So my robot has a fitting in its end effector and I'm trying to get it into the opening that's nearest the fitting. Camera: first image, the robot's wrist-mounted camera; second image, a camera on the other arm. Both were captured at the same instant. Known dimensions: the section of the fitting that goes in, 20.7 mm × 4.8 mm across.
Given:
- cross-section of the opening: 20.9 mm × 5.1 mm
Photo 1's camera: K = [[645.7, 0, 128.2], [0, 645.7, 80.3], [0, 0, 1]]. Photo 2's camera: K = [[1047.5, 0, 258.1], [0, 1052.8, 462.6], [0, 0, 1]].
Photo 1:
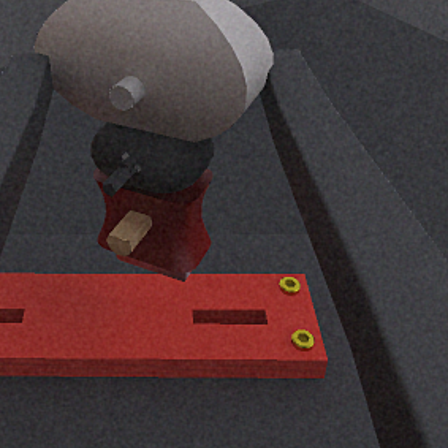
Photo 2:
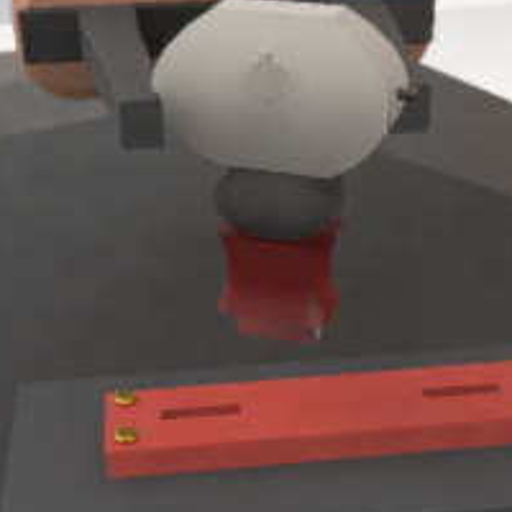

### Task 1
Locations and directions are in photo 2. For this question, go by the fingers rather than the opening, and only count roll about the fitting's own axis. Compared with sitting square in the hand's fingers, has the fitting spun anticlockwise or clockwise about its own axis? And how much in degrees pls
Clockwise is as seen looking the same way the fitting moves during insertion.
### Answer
26.5° clockwise
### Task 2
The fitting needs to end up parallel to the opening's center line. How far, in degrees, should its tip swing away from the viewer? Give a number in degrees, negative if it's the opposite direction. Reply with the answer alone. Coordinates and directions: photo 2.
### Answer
-4.8
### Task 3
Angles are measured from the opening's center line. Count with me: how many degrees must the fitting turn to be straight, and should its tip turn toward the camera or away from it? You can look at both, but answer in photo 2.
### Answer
4.8 degrees, toward the camera.
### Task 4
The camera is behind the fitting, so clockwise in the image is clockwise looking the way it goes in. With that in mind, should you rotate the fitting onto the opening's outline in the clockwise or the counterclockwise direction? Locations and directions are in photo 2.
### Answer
Rotate it in the counterclockwise direction.
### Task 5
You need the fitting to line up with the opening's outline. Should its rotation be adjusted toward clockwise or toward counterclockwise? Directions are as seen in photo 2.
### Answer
It should be adjusted toward counterclockwise.
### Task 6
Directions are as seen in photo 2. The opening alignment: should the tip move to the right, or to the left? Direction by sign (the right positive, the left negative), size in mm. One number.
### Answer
-21
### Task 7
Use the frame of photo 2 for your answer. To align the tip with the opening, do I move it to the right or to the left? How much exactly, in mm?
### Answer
21 mm left
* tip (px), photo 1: [154, 265]
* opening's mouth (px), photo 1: [229, 316]
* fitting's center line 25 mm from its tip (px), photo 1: [152, 188]
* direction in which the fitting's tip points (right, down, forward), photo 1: [0.03, 0.91, 0.42]
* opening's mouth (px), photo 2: [199, 411]
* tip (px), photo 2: [279, 334]
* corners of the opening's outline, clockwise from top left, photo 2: [159, 410], [238, 403], [240, 413], [159, 420]
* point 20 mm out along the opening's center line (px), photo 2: [195, 341]
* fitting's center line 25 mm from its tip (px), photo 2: [279, 242]
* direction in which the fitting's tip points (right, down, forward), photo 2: [0.01, 0.79, 0.61]
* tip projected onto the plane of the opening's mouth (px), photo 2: [280, 404]
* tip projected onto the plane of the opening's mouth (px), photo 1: [155, 316]
